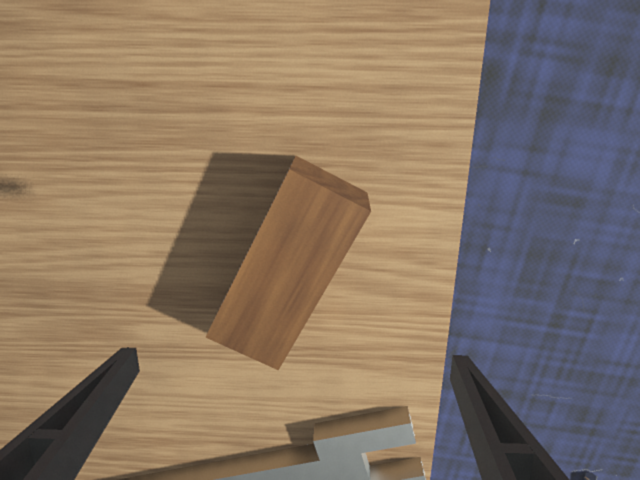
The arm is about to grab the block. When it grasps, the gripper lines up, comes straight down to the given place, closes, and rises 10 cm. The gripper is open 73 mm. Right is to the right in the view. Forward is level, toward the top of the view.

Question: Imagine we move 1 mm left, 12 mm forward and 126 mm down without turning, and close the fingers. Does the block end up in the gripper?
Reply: No
